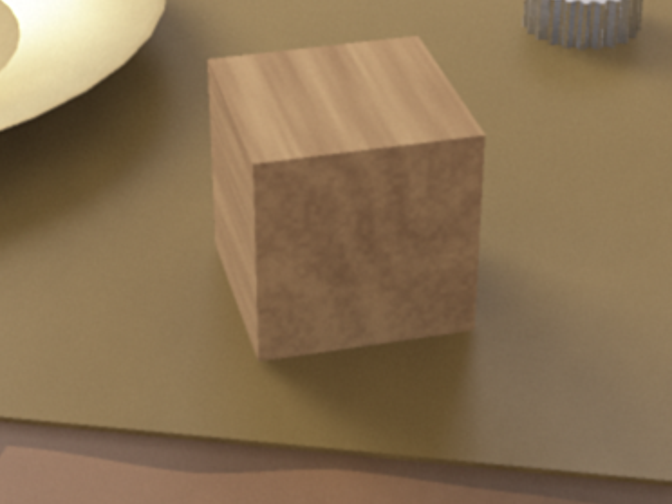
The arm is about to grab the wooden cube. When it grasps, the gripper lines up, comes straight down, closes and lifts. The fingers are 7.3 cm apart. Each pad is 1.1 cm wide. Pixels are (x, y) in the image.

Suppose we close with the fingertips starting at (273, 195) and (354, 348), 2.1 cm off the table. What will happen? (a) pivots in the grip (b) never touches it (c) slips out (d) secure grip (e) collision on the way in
e
